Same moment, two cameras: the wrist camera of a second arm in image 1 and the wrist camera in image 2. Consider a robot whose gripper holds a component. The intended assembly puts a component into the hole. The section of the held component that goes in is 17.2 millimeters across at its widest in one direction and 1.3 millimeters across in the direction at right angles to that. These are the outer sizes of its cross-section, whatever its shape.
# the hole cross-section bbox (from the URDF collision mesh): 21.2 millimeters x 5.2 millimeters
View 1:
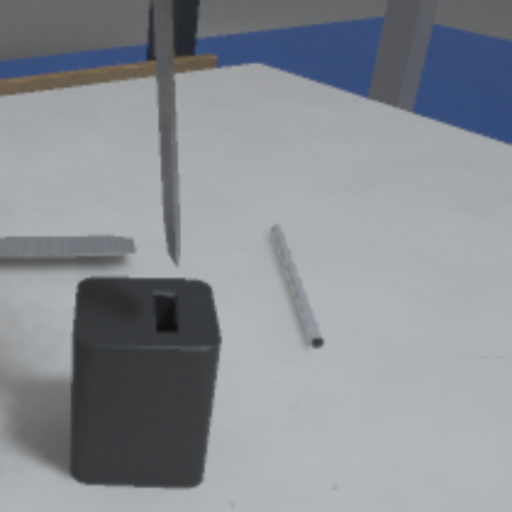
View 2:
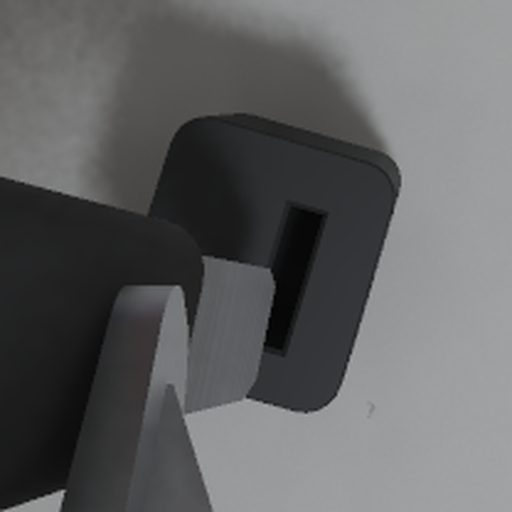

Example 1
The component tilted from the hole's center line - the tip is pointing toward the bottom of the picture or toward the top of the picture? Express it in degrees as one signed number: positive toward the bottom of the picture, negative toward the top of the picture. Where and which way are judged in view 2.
9.1
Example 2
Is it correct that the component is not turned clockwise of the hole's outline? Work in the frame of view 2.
Yes
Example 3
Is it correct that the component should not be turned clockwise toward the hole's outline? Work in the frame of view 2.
No
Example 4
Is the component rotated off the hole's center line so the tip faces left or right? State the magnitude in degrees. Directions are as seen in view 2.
right, 4.5 degrees
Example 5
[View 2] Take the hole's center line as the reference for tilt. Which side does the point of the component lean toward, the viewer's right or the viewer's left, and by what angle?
The viewer's right, 4.5°
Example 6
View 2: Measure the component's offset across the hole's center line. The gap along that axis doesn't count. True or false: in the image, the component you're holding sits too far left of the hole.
True
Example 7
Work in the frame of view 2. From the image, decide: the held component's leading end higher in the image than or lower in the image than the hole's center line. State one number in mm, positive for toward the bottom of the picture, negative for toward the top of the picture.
5.4
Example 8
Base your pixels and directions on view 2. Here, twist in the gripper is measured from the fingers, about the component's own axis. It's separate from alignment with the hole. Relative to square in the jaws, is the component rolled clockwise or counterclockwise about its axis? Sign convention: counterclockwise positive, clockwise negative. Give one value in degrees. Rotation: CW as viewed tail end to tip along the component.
-9.0
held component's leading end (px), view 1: (173, 259)
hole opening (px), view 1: (166, 311)
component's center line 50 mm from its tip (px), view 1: (162, 23)
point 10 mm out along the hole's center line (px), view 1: (169, 274)
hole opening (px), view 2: (286, 278)
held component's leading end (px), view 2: (263, 332)
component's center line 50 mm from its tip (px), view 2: (169, 335)
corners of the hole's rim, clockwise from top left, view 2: (290, 205), (323, 215), (282, 351), (248, 342)
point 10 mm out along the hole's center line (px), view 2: (278, 287)
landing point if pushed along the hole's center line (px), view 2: (276, 314)
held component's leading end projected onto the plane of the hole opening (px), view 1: (167, 321)
